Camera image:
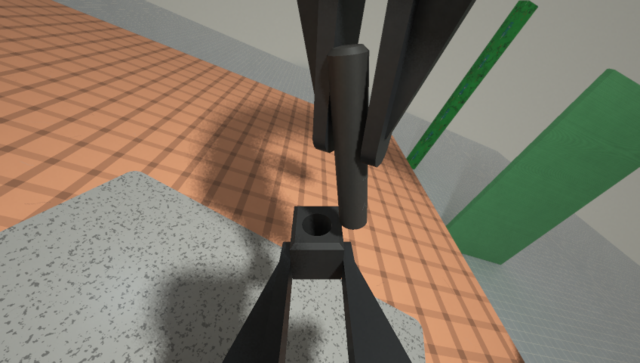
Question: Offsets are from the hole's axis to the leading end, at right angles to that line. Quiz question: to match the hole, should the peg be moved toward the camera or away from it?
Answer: Away from it
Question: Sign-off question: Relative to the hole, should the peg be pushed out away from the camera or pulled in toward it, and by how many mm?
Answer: Out away from the camera, 5 mm
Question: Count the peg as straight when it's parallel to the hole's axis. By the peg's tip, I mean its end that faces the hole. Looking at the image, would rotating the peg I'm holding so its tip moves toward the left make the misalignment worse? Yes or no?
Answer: No
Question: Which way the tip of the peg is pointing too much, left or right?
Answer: It points too much to the right.
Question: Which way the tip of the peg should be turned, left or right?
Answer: It should be turned to the left.
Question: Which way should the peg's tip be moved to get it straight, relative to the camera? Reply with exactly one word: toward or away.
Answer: away
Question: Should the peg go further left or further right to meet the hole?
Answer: left
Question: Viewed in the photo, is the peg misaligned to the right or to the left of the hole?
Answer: Right
